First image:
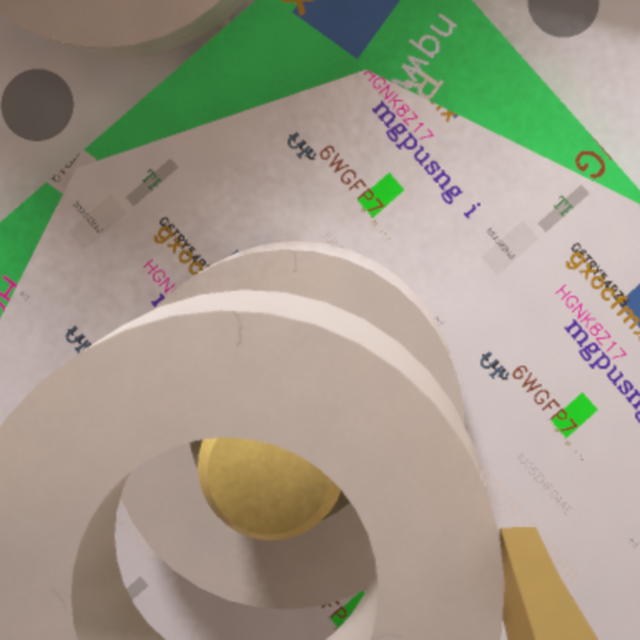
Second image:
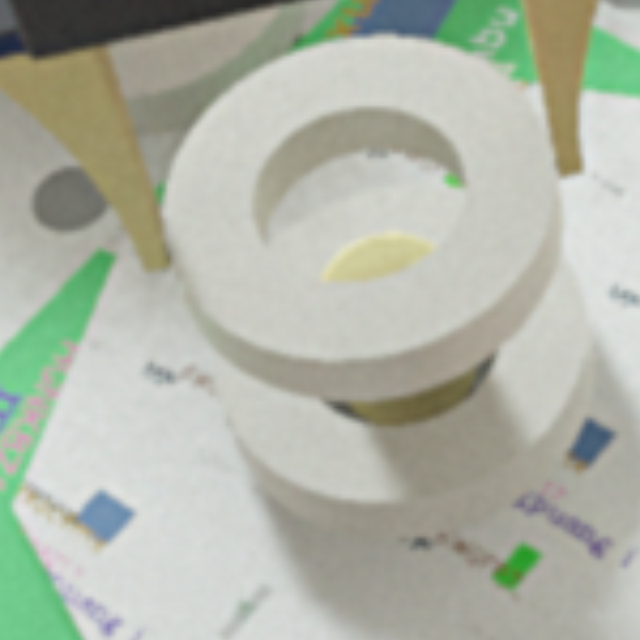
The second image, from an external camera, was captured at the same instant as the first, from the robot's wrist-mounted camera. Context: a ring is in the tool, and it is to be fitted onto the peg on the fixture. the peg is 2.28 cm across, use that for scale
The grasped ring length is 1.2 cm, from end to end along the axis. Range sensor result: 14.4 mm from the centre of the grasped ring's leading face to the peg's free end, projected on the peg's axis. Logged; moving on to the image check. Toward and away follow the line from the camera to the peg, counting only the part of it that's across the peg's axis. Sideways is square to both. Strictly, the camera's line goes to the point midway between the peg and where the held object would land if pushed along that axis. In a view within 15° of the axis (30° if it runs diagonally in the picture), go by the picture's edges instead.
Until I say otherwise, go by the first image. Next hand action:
It's lined up and straight, so push it straight on.
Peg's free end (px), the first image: (269, 471)
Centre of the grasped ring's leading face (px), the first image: (247, 532)
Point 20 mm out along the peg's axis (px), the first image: (238, 549)
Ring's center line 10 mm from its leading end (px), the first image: (229, 581)
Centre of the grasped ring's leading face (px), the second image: (370, 236)
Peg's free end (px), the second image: (384, 283)
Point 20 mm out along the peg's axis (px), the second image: (364, 211)
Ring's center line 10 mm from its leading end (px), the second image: (360, 200)
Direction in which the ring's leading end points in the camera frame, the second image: [0.15, 0.65, 0.74]
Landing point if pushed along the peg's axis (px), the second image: (384, 288)
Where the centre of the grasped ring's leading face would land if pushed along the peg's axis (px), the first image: (268, 478)
